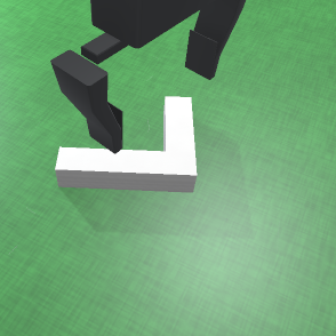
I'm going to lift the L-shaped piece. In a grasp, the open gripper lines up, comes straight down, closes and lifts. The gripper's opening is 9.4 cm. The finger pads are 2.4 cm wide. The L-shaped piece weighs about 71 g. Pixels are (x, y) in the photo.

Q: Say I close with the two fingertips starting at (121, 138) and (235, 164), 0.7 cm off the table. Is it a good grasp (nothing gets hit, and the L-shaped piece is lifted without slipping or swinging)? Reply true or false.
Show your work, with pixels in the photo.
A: Way in: clear.
The fingers overlap it by 1.4 cm from their tips.
Width at the pads: 2.8 cm
Once gripped, the pads press on it head-on.
Weight: about 71 g
Center of mass: (146, 154), 2.7 cm horizontally from the middle of where it's gripped
The pads can hold that.
Answer: true
